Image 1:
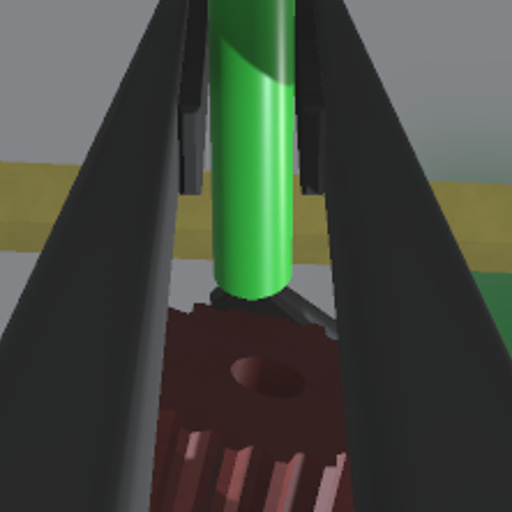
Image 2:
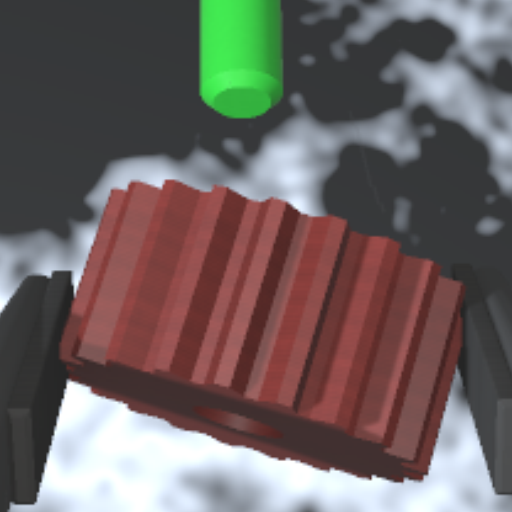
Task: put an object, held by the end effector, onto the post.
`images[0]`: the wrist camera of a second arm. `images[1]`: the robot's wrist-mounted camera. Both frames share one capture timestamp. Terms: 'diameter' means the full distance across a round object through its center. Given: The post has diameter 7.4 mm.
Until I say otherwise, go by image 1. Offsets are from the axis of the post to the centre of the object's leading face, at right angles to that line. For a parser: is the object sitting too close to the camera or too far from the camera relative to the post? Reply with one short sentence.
It is too far from the camera.

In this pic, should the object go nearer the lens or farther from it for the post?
Nearer

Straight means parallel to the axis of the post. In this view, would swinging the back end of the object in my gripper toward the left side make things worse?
Yes

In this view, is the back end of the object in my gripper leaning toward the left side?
Yes

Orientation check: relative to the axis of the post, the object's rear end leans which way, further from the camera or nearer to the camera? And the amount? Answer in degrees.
18° nearer

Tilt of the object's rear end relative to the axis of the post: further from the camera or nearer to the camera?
Nearer
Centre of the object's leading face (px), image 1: [269, 377]
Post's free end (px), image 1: [252, 280]
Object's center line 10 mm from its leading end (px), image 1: [247, 465]
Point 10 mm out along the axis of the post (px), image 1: [252, 358]
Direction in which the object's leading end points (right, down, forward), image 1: [0.22, -0.96, -0.16]
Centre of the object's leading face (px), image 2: [289, 255]
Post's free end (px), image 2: [242, 102]
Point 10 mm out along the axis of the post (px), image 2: [243, 199]
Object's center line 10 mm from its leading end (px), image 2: [254, 368]
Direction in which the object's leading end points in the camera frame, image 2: [0.28, -0.92, 0.29]
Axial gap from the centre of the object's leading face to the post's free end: 16.3 mm
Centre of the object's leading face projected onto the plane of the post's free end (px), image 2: [285, 92]
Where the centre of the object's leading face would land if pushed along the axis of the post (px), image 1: [269, 253]

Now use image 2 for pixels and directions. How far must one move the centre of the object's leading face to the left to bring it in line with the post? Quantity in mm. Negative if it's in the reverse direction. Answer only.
3.8

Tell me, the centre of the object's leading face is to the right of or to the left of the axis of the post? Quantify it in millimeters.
3.8 mm right

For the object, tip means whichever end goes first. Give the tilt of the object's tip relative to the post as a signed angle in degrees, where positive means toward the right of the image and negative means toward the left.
+18°

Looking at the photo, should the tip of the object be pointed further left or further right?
It should be pointed further left.

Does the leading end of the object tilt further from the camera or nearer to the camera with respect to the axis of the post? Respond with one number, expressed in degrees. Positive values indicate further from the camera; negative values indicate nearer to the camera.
-13

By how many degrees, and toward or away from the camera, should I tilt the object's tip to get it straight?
13 degrees, away from the camera.
